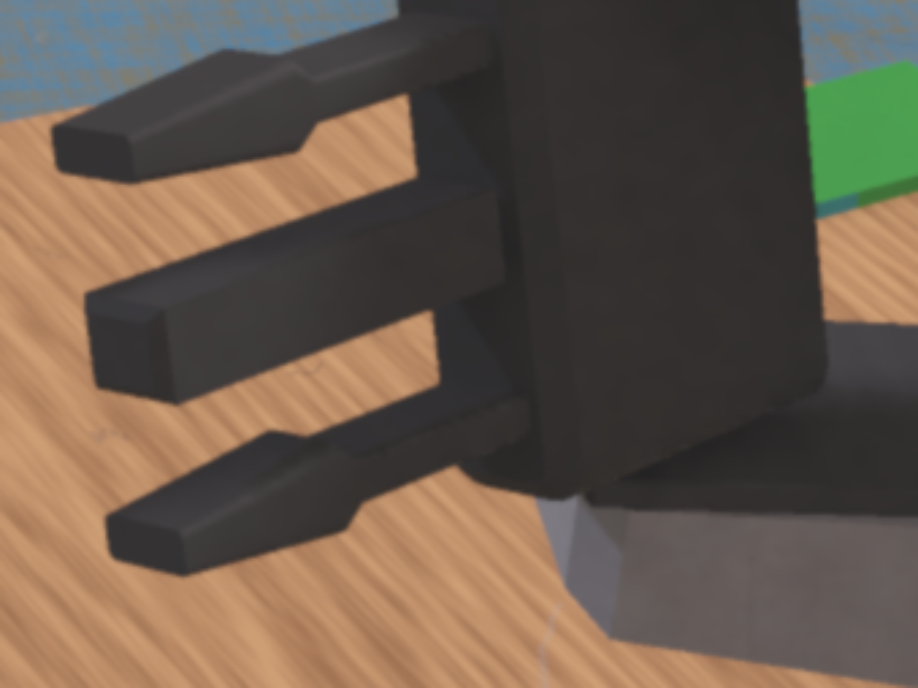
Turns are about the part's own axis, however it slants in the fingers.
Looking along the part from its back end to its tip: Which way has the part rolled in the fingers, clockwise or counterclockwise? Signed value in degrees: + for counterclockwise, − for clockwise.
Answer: -16

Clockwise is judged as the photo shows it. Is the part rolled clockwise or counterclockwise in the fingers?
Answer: Counterclockwise
